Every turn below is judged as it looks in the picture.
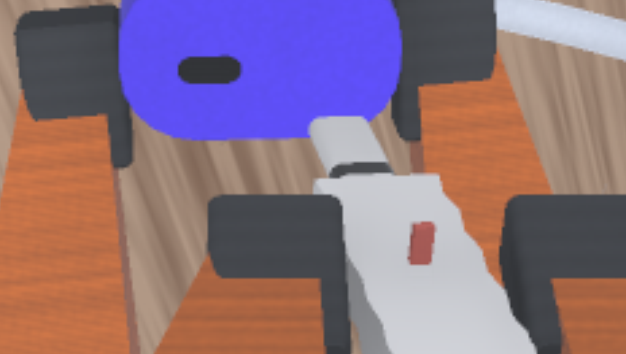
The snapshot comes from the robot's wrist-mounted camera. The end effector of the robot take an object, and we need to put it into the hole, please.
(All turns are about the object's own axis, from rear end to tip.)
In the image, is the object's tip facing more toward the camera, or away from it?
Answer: away

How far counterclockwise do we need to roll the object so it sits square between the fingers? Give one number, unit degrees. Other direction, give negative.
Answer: +3.0
